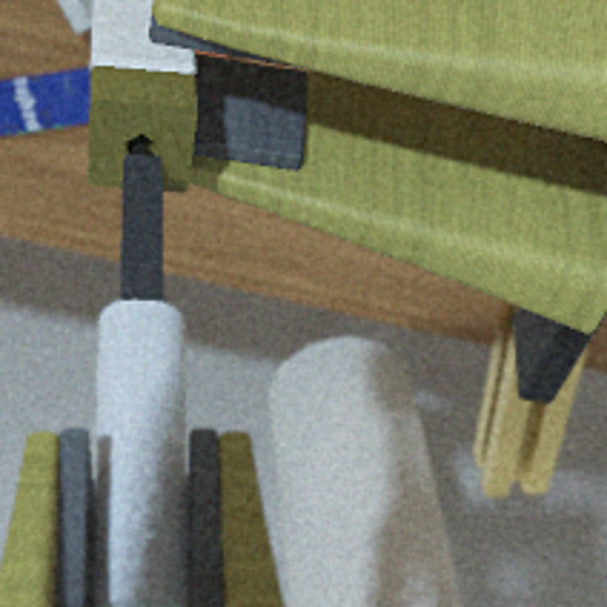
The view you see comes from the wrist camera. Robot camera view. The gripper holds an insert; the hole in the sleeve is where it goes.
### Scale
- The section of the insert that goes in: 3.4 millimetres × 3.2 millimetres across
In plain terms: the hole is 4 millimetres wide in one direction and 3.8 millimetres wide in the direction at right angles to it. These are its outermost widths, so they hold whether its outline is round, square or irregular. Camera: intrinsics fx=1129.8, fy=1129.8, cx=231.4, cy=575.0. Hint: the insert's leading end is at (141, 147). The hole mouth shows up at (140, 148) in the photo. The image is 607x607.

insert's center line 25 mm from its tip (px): (141, 314)
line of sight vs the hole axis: 40.4 degrees
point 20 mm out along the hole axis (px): (141, 279)
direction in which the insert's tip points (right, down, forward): [-0.04, -0.88, 0.48]

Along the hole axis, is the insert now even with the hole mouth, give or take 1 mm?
yes
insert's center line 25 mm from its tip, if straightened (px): (142, 314)
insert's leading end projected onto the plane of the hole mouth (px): (141, 147)
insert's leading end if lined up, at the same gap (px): (140, 149)

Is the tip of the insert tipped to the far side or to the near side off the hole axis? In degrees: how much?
0.0 degrees

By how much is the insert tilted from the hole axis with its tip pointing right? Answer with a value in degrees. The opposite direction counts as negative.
0.2

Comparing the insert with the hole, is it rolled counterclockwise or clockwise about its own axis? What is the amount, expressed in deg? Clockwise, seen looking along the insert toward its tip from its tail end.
Hard to tell from this view: somewhere between 8.0 degrees clockwise and 20.0 degrees counterclockwise. A closer look or another angle would help.
